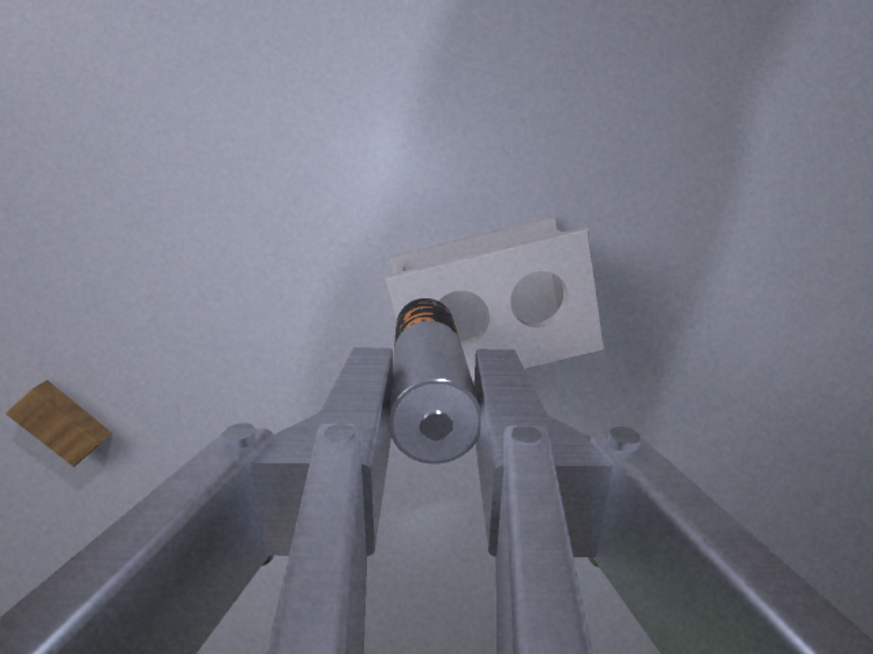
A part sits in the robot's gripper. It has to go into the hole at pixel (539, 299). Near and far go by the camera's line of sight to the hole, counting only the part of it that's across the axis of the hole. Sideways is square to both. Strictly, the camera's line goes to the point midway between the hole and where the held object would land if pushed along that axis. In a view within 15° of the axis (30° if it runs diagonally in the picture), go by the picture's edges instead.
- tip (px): [425, 325]
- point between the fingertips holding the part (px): [433, 385]
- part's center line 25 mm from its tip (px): [428, 352]
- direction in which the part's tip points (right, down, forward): [-0.06, -0.30, 0.95]
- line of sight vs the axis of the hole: 20.7°
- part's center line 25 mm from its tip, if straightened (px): [428, 353]
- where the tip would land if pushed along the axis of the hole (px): [423, 314]

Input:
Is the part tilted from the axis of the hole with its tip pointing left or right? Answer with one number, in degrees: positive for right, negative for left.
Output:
-0.4

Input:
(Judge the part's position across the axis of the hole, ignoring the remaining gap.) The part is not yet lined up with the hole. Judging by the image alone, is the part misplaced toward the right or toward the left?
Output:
Toward the left
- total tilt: 0.7°
